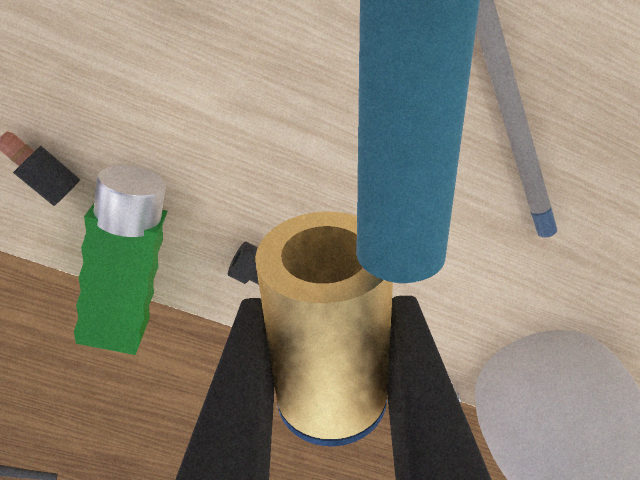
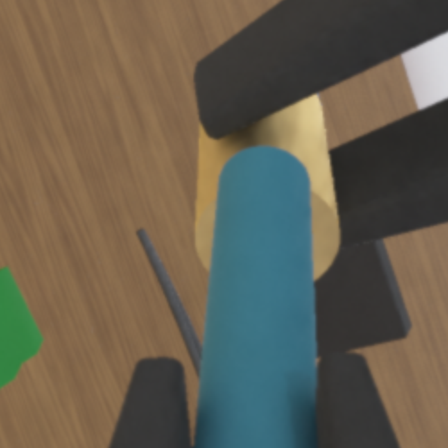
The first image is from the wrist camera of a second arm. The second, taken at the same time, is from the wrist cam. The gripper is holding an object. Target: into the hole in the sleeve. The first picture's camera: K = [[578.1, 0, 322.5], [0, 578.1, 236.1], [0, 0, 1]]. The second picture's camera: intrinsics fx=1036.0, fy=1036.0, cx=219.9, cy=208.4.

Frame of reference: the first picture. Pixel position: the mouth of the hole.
(324, 253)

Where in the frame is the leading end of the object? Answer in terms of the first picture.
(400, 258)

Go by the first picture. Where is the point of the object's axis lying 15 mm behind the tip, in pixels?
(409, 131)

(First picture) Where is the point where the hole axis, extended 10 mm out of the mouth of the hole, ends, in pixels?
(320, 179)

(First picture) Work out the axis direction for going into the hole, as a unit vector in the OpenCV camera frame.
[0.04, 0.77, 0.63]

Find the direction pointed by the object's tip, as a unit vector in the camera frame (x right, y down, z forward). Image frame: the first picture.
[0.02, 0.80, 0.60]

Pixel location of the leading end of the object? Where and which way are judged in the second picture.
(264, 181)

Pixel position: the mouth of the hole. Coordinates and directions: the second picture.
(267, 239)

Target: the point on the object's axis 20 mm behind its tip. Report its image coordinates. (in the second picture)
(260, 310)

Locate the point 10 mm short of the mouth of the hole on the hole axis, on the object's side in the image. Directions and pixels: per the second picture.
(270, 299)

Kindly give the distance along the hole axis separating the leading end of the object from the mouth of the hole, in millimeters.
1.6

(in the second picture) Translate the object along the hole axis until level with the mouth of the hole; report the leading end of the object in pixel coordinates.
(263, 172)

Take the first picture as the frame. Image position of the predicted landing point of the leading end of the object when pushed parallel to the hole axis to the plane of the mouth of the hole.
(399, 269)

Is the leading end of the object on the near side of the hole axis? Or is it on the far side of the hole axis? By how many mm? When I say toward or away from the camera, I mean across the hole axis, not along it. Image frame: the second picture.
8.8 mm to the near side

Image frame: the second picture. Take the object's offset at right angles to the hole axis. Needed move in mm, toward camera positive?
-8.8 mm

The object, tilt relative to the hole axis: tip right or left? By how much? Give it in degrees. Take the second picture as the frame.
2.6° right

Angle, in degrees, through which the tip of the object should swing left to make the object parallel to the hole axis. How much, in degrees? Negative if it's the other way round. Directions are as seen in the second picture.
2.6

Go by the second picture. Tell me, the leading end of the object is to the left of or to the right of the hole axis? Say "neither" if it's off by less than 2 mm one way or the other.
neither

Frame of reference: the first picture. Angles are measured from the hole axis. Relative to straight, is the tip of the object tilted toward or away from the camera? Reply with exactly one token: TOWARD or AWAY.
TOWARD

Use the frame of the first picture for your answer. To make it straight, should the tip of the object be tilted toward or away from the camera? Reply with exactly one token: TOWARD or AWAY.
AWAY
